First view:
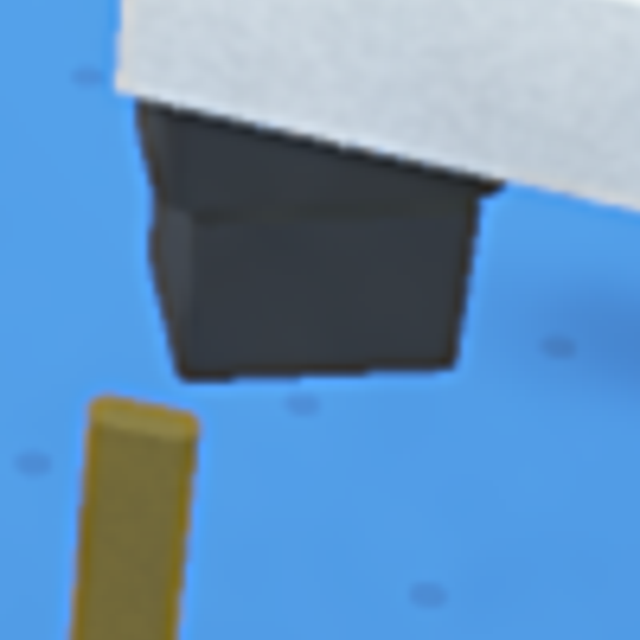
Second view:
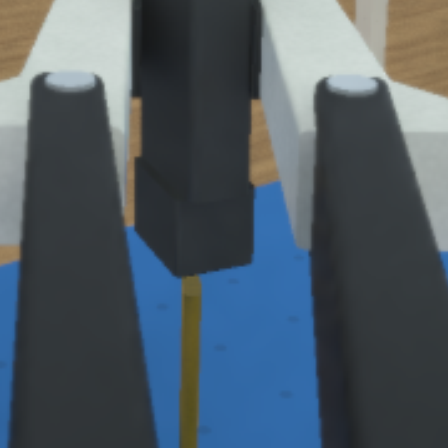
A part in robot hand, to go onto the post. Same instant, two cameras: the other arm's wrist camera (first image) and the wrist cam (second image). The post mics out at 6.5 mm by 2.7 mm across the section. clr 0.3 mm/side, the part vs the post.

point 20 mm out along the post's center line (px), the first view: (171, 125)
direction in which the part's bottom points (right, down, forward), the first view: [-0.07, 0.78, 0.62]
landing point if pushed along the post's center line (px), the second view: (190, 313)

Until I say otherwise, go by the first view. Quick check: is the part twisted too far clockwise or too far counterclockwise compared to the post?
counterclockwise

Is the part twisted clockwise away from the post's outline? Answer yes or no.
No
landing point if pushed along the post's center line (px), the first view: (282, 450)

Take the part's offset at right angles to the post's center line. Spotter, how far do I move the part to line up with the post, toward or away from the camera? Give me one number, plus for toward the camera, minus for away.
-1.6 mm

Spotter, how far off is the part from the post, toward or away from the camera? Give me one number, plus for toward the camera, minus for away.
+1.6 mm

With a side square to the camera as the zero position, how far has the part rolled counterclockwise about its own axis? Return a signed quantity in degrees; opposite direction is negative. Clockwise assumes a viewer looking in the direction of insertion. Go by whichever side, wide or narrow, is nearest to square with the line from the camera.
15
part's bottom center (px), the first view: (299, 312)
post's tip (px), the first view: (144, 416)
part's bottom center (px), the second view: (192, 247)
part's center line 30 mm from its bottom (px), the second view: (194, 31)
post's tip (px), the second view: (191, 285)
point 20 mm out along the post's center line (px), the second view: (194, 152)
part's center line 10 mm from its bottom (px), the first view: (318, 163)

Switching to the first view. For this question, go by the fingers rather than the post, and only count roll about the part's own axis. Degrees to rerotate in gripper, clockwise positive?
+22°

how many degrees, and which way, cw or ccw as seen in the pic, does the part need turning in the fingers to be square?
22° cw

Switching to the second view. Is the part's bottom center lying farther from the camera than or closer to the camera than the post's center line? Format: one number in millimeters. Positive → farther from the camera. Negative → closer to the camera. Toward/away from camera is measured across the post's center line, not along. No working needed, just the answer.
-7.9

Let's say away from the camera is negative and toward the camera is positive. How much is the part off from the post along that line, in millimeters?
+7.9 mm
